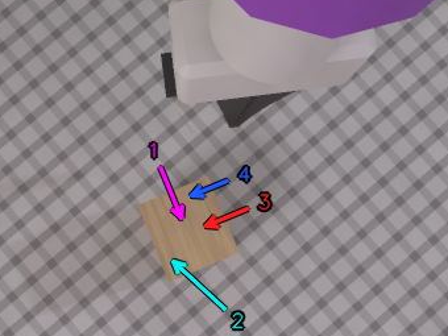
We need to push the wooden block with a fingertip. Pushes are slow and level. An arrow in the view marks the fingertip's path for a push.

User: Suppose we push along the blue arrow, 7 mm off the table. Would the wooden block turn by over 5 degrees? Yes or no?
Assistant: Yes
